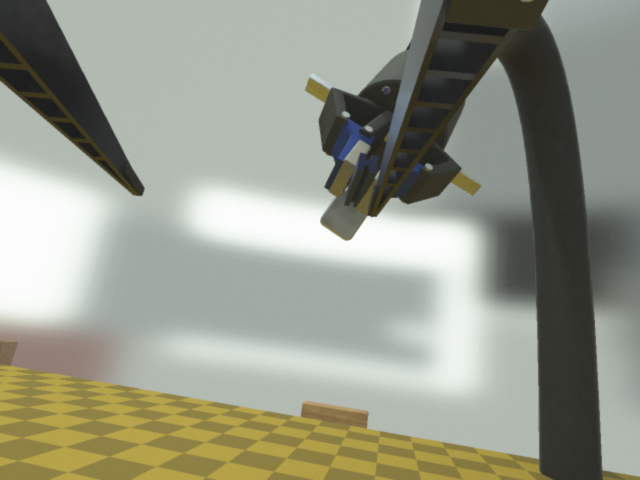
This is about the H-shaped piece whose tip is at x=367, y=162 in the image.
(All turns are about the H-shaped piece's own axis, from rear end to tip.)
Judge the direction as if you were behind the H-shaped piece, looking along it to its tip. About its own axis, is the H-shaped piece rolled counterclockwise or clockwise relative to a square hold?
Clockwise

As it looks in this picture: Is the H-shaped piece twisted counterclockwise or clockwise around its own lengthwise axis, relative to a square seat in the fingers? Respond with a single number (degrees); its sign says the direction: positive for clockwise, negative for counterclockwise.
-22
